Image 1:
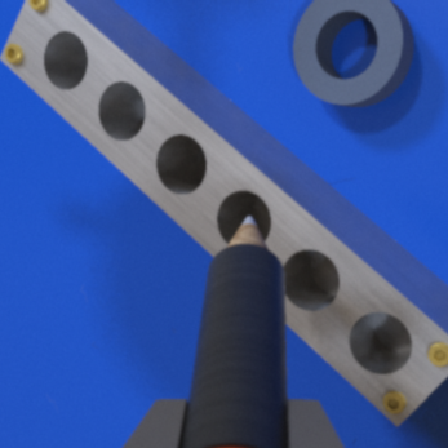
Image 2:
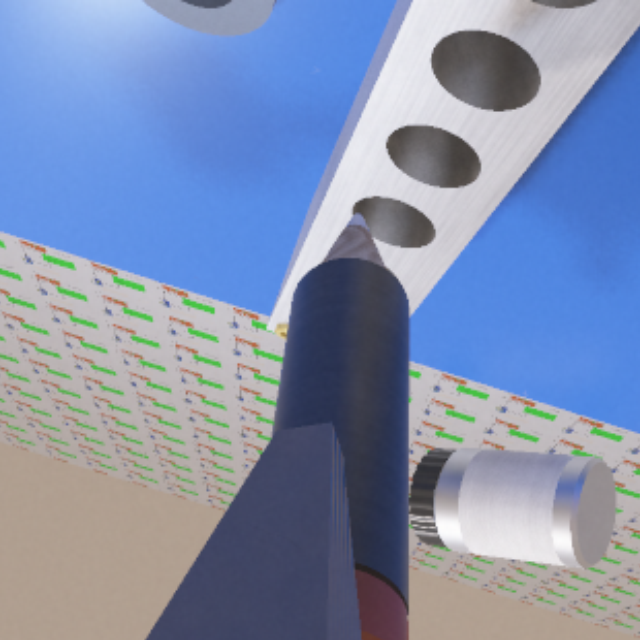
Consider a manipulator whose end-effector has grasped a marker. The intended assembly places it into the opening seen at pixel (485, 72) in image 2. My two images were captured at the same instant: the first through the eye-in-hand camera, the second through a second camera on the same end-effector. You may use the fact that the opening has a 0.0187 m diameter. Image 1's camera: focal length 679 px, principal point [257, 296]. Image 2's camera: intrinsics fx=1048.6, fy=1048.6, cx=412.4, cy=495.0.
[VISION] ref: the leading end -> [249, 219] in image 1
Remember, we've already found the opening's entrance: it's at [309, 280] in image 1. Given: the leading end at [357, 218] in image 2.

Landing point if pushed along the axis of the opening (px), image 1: [283, 212]

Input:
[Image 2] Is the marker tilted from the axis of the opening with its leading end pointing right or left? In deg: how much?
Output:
Left, 8.2 degrees

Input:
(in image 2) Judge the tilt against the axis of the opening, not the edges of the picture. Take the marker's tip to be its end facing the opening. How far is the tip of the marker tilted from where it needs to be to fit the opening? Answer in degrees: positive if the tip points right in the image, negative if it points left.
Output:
-8.2°

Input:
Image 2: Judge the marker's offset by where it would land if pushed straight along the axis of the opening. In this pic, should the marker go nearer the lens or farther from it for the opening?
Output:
Nearer

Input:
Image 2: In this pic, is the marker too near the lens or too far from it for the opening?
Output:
Too far
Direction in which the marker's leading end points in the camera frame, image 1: [0.02, -0.57, 0.82]
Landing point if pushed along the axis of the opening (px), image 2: [394, 108]

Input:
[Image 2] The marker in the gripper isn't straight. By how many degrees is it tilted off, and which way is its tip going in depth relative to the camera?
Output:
31.9°, tip away from the camera

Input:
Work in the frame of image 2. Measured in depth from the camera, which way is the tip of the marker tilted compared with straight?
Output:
Away from the camera
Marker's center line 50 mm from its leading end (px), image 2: [343, 398]

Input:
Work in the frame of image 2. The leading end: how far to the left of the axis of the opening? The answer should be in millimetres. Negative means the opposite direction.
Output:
12.8

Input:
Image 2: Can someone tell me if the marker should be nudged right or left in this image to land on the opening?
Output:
It should be nudged right.
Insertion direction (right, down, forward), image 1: [0.43, -0.19, 0.88]
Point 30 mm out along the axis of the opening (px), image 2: [437, 226]
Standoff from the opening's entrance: 23.2 mm

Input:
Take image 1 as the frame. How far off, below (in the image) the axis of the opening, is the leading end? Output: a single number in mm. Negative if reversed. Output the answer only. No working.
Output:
-21.7

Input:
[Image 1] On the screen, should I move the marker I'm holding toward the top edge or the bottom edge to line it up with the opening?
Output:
bottom
